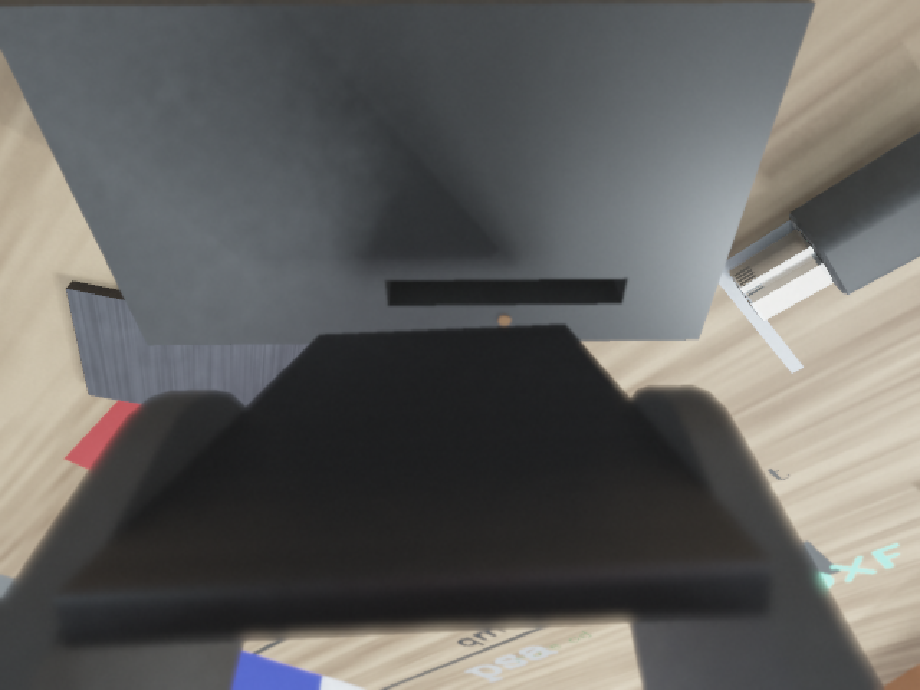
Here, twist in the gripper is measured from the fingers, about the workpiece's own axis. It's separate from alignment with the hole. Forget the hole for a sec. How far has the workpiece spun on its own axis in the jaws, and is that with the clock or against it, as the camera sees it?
2 degrees against the clock
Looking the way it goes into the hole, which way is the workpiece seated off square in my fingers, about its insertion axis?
Counterclockwise
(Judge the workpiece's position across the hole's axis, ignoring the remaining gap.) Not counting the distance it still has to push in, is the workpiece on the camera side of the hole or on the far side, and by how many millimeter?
On the far side, 1.0 mm.
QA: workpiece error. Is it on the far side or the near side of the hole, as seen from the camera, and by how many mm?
Far side, 1.0 mm
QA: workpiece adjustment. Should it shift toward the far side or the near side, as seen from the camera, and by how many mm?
Near side, 1.0 mm
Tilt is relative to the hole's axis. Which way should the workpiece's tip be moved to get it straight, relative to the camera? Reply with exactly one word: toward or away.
toward
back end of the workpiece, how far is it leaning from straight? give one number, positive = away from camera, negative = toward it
-27°
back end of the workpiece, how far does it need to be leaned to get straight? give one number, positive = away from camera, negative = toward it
+27°
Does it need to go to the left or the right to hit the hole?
right
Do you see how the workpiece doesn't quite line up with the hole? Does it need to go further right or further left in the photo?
It needs to go further right.
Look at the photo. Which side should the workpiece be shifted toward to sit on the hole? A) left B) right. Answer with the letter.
B
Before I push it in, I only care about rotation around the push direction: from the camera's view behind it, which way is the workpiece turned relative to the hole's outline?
Counterclockwise
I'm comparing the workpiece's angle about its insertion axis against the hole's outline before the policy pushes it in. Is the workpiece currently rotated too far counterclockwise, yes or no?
Yes.
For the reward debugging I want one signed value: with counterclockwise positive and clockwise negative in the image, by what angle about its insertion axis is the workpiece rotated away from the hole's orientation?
2°
